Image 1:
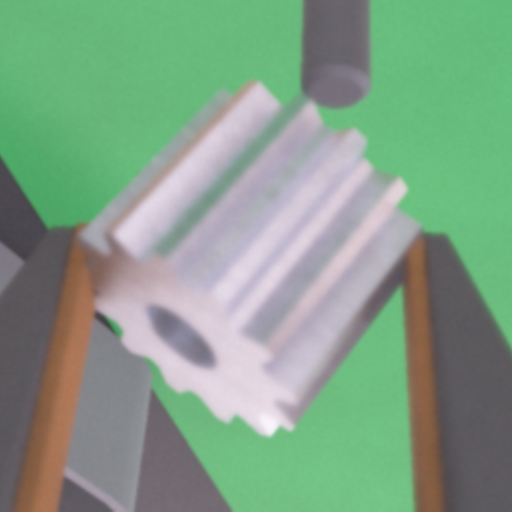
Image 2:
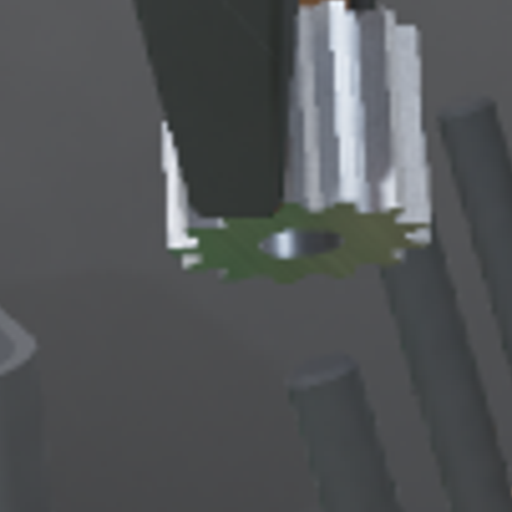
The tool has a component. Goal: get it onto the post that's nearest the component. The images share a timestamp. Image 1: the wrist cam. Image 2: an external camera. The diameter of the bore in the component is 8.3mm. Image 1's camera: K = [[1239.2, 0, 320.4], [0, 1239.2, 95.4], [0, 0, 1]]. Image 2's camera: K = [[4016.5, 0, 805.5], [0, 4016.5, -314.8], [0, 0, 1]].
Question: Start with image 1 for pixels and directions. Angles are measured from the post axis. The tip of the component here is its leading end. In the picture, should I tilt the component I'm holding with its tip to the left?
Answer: Yes

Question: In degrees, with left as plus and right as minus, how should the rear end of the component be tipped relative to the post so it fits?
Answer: -34°

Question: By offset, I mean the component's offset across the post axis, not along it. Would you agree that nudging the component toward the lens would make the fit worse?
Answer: Yes

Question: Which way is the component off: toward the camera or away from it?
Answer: Toward the camera, 1.1 mm.

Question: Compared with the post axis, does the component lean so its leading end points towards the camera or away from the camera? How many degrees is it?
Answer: 4° away

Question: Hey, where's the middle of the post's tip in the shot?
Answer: (335, 93)

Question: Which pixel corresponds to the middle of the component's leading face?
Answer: (312, 182)

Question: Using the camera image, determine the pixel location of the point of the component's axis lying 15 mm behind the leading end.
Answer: (218, 293)

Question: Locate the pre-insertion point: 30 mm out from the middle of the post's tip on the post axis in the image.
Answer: (333, 364)

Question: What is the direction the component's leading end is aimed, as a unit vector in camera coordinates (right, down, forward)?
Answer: [0.57, -0.63, 0.53]

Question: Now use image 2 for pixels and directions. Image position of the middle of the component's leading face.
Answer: (301, 243)

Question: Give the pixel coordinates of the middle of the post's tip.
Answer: (319, 364)

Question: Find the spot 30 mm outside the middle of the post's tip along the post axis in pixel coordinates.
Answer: (232, 74)

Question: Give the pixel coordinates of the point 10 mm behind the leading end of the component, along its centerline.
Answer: (296, 145)

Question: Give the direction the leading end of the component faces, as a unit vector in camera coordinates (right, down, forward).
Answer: [0.11, 0.90, -0.42]

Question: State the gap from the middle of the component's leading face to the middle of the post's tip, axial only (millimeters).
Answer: 11.6

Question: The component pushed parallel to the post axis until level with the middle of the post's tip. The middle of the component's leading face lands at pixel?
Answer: (334, 354)

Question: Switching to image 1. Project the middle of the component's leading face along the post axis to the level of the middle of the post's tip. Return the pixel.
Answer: (314, 86)
